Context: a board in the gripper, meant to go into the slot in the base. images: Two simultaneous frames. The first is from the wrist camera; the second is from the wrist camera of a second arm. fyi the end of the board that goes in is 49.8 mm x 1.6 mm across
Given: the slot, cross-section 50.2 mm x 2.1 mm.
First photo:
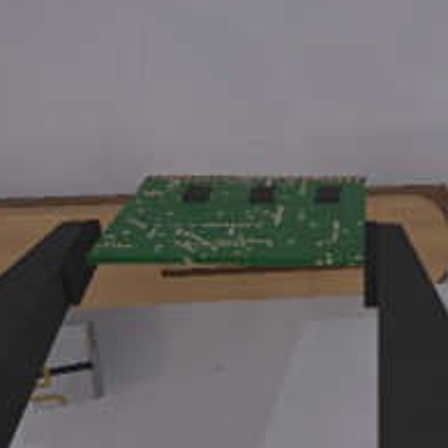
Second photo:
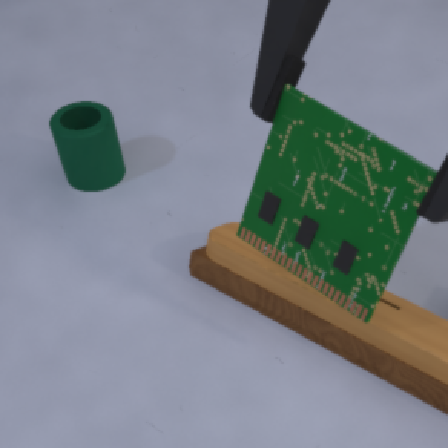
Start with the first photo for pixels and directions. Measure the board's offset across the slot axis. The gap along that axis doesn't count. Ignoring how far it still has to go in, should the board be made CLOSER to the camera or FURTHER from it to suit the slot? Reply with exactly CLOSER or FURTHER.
FURTHER

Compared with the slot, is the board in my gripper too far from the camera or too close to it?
It's too close to the camera.

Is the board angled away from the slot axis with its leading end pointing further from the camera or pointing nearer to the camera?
Nearer

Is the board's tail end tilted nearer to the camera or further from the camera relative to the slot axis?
Further

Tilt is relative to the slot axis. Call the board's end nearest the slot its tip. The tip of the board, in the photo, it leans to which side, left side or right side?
right

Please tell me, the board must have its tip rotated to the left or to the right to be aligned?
To the left.

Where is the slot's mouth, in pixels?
(266, 269)

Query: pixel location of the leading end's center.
(257, 179)

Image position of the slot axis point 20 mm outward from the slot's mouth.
(267, 302)

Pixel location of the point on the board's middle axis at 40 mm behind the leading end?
(231, 245)

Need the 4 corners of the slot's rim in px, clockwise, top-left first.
(161, 269), (367, 260), (367, 268), (161, 277)

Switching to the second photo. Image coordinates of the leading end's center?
(300, 277)

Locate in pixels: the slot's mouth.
(334, 276)

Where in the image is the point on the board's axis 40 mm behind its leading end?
(350, 152)

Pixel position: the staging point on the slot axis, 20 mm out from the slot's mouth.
(349, 220)

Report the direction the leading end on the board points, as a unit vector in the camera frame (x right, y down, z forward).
[-0.34, 0.75, 0.57]

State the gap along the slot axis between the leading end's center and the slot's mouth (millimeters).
7.6 mm

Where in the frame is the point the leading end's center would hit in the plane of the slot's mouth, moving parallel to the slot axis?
(295, 300)

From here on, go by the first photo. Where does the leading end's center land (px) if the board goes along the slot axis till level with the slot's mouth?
(257, 170)

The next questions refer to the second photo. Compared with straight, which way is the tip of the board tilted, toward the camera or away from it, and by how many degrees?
Away from the camera, 2°
